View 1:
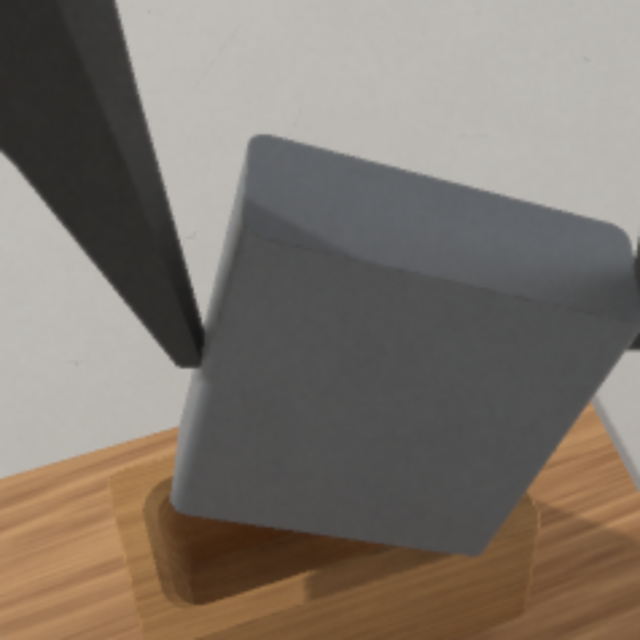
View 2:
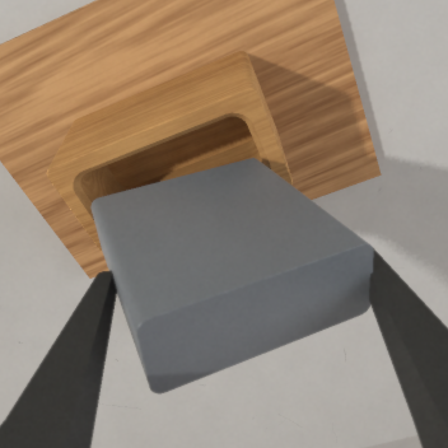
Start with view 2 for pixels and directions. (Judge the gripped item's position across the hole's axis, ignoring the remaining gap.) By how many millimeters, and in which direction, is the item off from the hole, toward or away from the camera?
3.1 mm away from the camera
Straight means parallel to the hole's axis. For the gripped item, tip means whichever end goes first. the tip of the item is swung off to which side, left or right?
left
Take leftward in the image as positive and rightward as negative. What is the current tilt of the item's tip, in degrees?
19°
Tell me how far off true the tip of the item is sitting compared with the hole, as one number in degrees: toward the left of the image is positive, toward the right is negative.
19°
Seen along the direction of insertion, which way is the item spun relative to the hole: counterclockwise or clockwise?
It's spun clockwise.
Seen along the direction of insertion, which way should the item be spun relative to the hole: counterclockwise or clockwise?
It should be spun counterclockwise.
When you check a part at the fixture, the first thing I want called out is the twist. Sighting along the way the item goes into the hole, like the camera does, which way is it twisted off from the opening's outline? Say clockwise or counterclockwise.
clockwise
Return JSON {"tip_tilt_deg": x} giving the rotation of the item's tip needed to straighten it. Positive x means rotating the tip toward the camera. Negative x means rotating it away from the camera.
{"tip_tilt_deg": 10}
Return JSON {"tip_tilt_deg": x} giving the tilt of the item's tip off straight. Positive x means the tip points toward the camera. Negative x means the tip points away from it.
{"tip_tilt_deg": -10}
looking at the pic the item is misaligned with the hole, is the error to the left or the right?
to the right
